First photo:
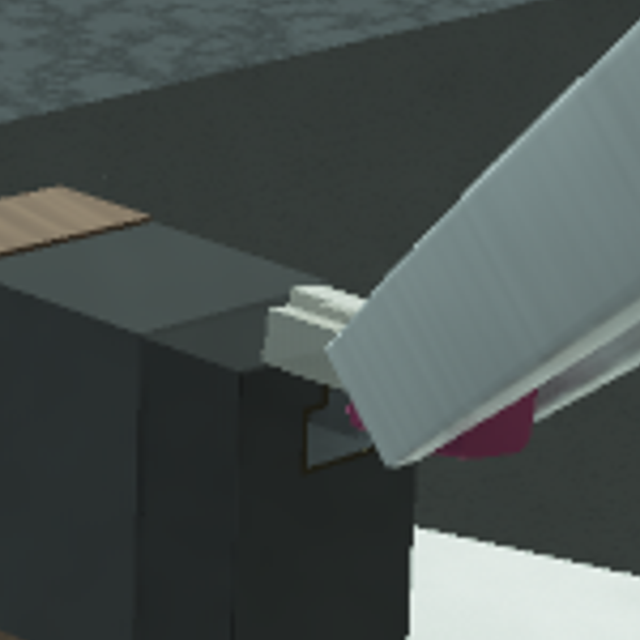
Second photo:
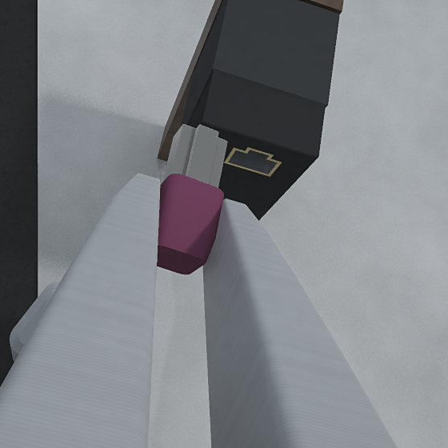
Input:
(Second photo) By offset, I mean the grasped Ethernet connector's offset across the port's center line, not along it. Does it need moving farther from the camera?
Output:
Yes.
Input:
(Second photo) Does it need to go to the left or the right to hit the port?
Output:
right
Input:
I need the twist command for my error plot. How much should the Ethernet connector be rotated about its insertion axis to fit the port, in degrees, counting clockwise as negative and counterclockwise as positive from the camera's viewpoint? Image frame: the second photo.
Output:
8°
